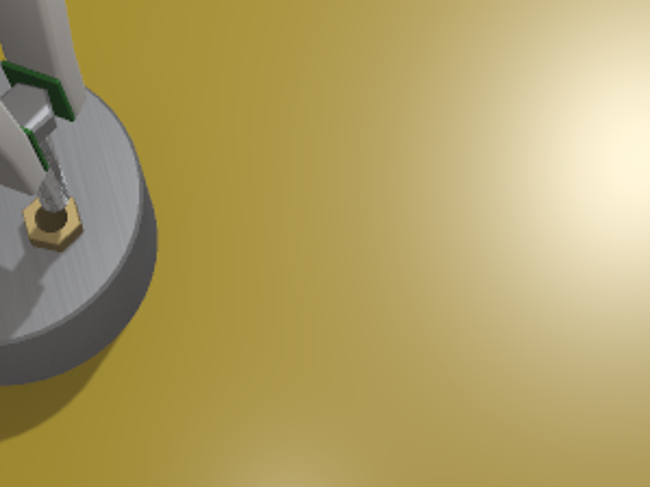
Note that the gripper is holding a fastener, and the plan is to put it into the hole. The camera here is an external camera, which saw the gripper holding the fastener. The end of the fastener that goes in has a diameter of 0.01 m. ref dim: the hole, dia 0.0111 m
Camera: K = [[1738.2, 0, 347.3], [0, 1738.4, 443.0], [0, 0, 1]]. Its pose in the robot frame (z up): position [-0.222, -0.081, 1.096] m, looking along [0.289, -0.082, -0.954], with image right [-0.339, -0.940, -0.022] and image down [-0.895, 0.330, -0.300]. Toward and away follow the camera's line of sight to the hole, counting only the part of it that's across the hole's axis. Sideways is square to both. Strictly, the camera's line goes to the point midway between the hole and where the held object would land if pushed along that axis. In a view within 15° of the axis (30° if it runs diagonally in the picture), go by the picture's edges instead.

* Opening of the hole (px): (51, 217)
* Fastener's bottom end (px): (54, 199)
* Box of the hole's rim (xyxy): [34, 202, 67, 232]
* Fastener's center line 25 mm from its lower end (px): (42, 164)
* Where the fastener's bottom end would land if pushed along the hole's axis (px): (61, 215)
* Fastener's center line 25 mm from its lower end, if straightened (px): (40, 164)
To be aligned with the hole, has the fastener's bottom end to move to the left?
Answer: Yes
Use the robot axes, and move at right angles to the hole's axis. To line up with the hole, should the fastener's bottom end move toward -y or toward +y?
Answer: +y
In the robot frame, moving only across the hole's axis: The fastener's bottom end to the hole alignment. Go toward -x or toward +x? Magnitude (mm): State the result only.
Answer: 0 mm
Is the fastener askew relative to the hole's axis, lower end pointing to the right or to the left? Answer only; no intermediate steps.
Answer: Left
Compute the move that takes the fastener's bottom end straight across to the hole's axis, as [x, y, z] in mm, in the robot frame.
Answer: [0.5, 3.5, 0.0]
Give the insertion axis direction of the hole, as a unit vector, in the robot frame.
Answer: [0.00, 0.00, -1.00]
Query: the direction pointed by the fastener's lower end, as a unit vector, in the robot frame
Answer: [0.01, 0.04, -1.00]
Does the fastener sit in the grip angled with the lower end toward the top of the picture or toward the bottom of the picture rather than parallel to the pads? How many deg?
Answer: 0°
